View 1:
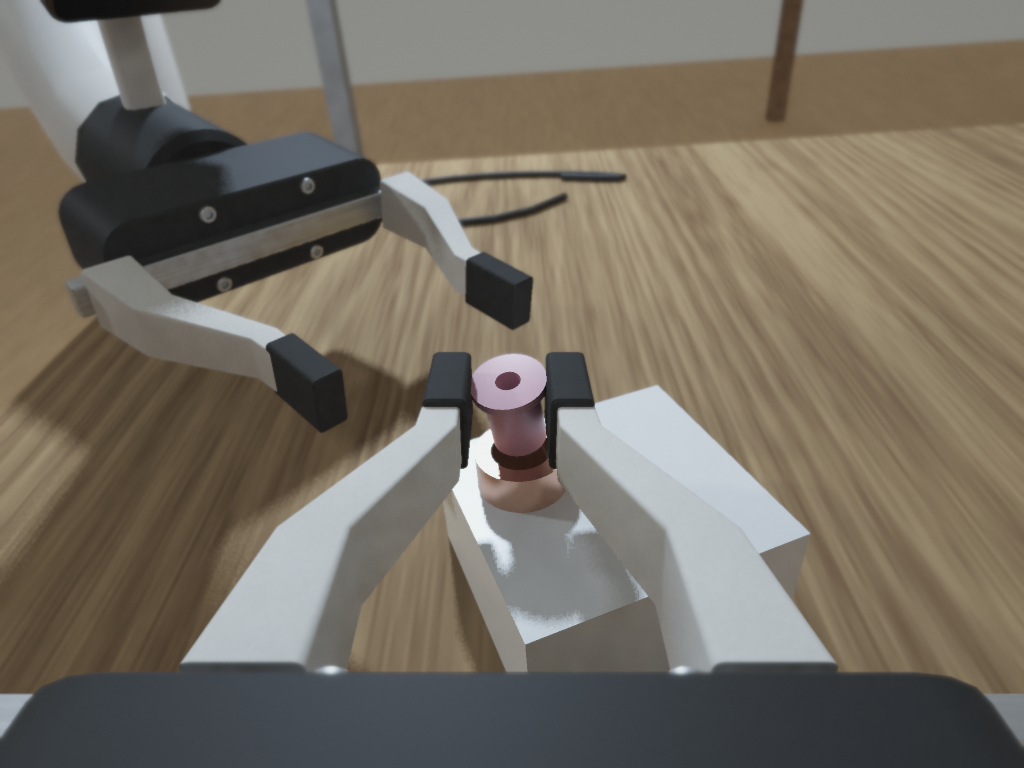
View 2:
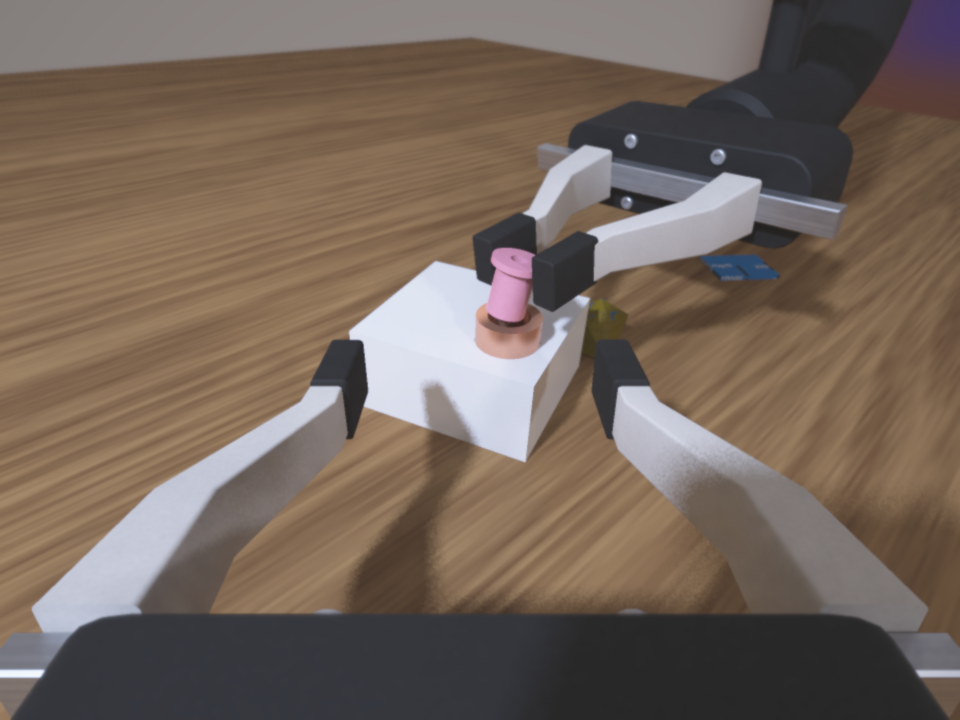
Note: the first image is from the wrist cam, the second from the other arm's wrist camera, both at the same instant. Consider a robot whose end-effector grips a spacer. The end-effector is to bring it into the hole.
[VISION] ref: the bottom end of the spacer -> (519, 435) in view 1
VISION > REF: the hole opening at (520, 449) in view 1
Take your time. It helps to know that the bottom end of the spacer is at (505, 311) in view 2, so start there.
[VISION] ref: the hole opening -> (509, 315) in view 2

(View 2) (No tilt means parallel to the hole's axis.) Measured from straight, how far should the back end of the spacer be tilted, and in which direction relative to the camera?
3.8°, toward the camera

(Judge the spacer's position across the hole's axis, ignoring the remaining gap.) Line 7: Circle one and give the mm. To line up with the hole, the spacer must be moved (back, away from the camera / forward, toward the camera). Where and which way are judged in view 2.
Back, away from the camera, 2 mm

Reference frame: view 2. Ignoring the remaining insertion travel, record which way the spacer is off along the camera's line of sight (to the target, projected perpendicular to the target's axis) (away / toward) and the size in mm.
Toward, 2 mm

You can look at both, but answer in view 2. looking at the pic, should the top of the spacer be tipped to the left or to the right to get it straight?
left

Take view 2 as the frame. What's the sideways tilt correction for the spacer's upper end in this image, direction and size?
Left, 10.5°
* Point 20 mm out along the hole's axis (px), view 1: (515, 375)
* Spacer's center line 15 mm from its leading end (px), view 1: (509, 388)
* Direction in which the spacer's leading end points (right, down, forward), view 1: [0.15, 0.71, 0.69]
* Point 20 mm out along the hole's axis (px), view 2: (513, 256)
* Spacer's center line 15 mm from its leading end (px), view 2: (517, 266)
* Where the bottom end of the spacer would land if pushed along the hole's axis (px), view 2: (504, 318)
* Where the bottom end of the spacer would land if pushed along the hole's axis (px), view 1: (520, 443)
